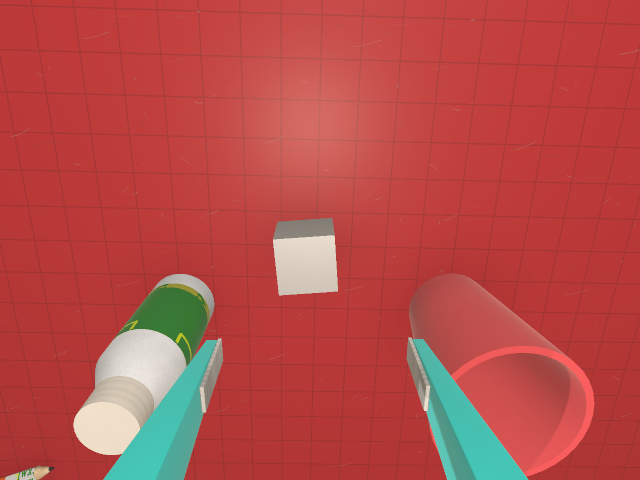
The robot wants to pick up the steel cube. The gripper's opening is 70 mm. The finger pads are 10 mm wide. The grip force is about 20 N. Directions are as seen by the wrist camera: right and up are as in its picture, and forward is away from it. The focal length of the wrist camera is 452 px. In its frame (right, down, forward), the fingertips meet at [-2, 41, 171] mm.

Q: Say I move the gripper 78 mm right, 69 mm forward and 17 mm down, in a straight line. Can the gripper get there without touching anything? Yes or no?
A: No

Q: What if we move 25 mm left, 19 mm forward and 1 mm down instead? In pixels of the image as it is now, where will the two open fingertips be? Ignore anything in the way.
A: [172, 341] and [339, 340]

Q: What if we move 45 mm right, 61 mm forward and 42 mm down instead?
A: [336, 402] and [472, 401]

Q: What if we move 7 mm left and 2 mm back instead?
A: [202, 350] and [389, 349]

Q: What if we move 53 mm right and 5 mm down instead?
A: [361, 363] and [545, 362]
